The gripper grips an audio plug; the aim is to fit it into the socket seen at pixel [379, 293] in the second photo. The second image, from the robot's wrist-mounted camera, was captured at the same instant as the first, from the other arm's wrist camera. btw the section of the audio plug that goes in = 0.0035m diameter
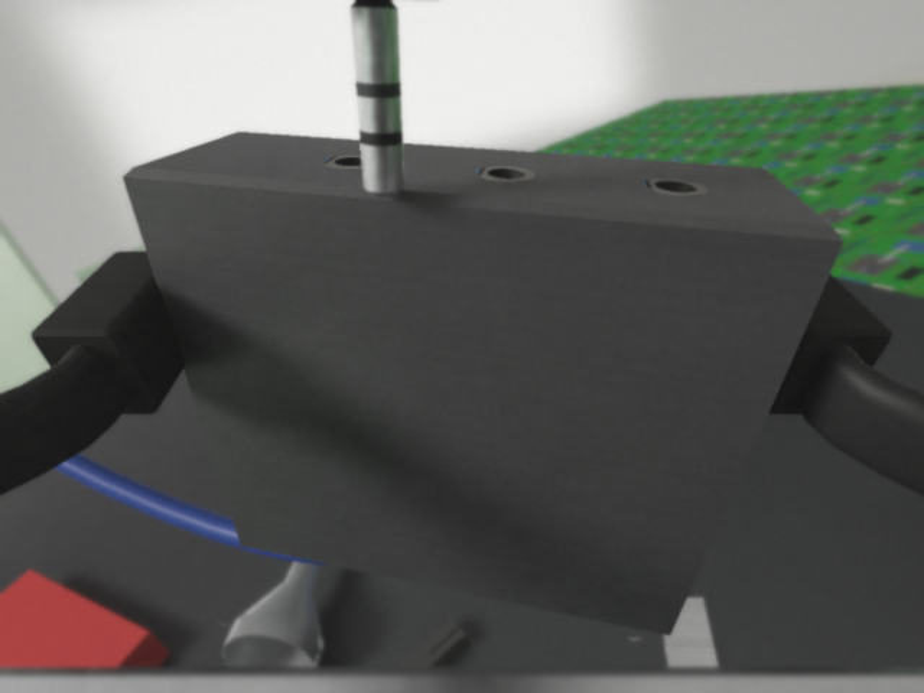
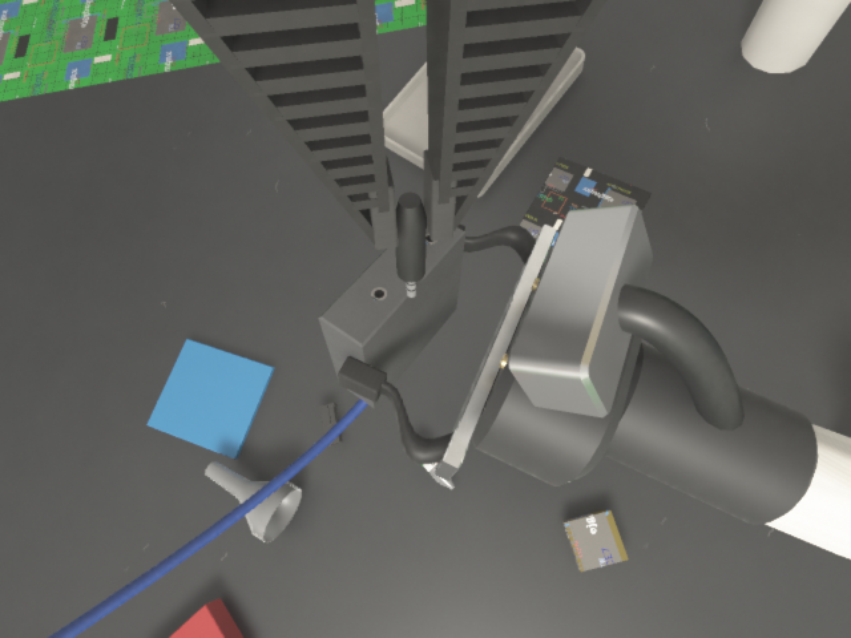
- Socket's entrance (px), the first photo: [353, 162]
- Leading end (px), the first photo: [384, 192]
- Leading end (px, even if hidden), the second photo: [411, 294]
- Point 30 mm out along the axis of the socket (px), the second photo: [372, 239]
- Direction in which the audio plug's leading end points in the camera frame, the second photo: [-0.01, 0.52, 0.85]
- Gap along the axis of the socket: 0.1 mm
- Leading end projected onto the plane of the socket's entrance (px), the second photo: [411, 294]
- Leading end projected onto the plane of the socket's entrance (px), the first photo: [384, 194]

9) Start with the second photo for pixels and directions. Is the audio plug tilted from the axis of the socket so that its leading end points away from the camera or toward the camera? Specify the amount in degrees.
0°

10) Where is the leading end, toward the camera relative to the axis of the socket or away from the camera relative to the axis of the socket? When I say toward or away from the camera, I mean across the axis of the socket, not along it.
Toward

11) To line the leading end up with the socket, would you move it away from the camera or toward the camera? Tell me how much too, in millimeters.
Away, 1.2 mm

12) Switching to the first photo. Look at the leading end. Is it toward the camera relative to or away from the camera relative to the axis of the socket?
Toward
